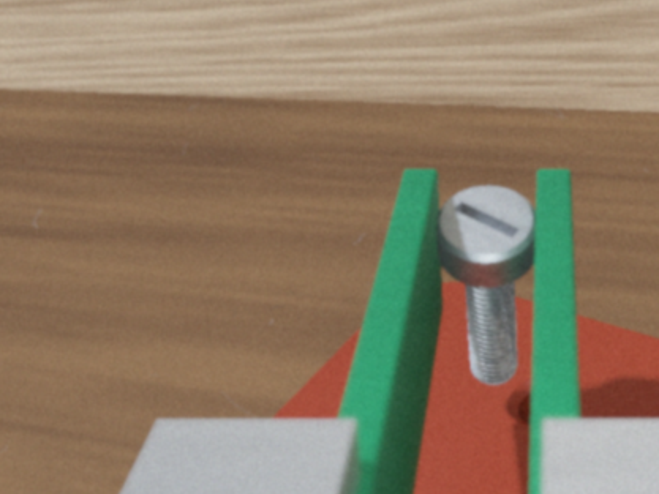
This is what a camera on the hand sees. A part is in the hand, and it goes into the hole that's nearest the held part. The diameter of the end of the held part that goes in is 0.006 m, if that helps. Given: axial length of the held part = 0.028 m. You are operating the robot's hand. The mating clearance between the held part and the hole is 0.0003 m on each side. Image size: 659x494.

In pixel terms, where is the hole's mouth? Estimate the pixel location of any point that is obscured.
(541, 400)
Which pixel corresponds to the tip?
(494, 367)
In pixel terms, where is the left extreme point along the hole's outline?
(516, 407)
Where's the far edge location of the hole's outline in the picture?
(535, 383)
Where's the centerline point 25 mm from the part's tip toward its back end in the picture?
(487, 237)
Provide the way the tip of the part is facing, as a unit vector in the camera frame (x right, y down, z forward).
[0.00, 0.69, 0.72]
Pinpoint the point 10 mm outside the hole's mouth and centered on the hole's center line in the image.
(525, 344)
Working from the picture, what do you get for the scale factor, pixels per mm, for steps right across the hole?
7.8
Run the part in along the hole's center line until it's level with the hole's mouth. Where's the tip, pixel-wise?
(505, 405)
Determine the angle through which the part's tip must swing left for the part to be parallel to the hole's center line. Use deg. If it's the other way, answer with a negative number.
-8
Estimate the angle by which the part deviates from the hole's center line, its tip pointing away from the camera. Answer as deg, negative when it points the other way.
+13
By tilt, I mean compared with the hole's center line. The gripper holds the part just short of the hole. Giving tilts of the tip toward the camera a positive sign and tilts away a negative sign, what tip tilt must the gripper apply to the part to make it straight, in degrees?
+13°
